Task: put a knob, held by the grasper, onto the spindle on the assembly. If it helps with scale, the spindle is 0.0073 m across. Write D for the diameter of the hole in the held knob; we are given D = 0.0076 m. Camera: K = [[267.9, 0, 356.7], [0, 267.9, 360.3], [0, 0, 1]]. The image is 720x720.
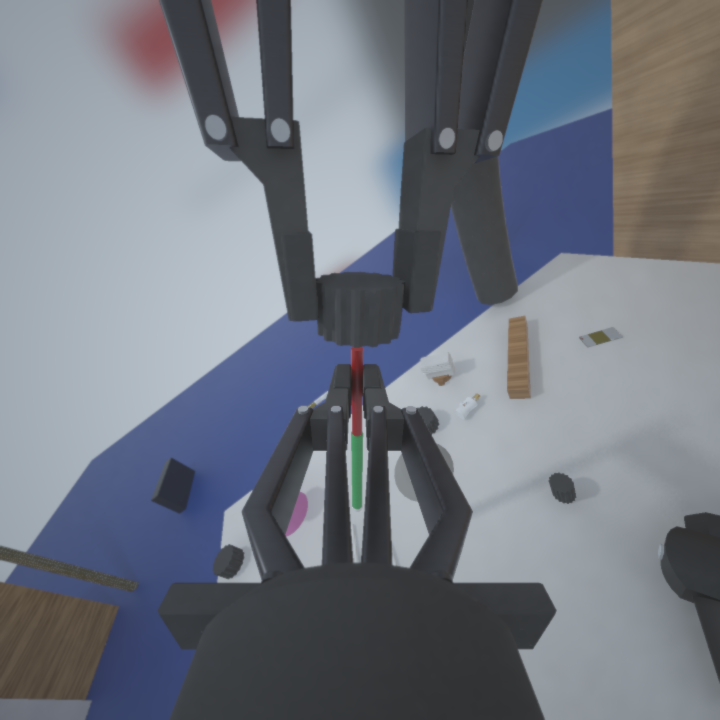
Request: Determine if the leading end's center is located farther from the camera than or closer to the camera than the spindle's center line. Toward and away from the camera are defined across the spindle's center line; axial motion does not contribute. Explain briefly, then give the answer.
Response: Leading end at (358, 330), spindle at (357, 348)
Gap along the axis ≈ 28.4 mm
Pushed straight on, it lands at (358, 388)
Its miss has a component of 39.3 px closer to the camera
Scale that way ≈ 0.93 px/mm
Offset = 39.3 / 0.93 = 42.3 mm
Final answer: closer

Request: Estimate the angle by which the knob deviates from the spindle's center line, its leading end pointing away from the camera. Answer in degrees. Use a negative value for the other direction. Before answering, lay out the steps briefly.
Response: Leading end at (358, 330)
10 mm back along its center line: (359, 306)
If it were straight, that would be at (358, 306)
The difference has a component of 0.0 px closer to the camera
At about 0.76 px/mm, that's 0.0 / 0.76 = 0.0 mm
Its back end leans asin(0.0 / 10) = 0° that way
Final answer: 0

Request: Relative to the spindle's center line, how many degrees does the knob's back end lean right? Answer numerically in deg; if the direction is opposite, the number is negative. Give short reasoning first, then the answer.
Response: Leading end at (358, 330)
10 mm back along its center line: (359, 306)
If it were straight, that would be at (358, 306)
The difference has a component of 0.7 px right
At about 2.58 px/mm, that's 0.7 / 2.58 = 0.3 mm
Its back end leans asin(0.3 / 10) = 2° that way, so its leading end points left
Final answer: 2
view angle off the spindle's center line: 64 degrees
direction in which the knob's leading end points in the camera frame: [-0.03, 0.88, 0.47]
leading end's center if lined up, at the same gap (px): (357, 301)
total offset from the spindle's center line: 42.2 mm
